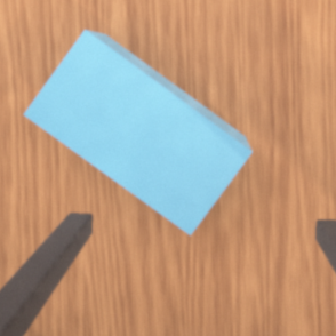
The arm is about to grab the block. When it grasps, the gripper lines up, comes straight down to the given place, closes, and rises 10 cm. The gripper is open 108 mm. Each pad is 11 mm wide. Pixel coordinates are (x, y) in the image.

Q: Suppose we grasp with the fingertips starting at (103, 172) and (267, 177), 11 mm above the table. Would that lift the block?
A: No.
